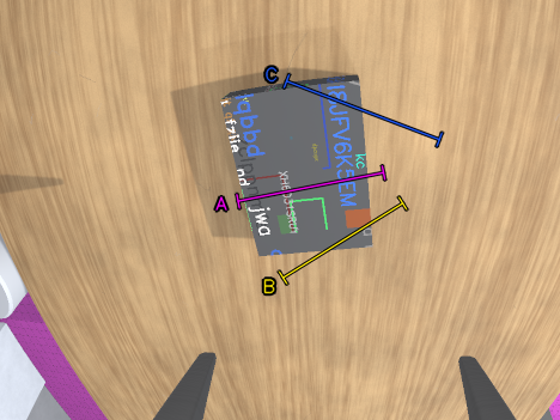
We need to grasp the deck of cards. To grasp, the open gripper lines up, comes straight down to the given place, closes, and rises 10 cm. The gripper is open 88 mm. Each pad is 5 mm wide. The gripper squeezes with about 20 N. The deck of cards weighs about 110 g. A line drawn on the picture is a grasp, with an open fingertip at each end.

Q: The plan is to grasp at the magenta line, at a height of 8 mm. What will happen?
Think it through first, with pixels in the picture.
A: Open fingertips: [238, 201] and [383, 172]
Way in: clear.
The fingers overlap it by 12 mm from their tips.
Width at the pads: 70 mm
Once gripped, the pads press on it about 5° from head-on.
Weight: about 110 g
Center of mass: [303, 170], 11 mm horizontally from the middle of where it's gripped
The pads can hold that.
Answer: It's held firmly, and lifts cleanly.
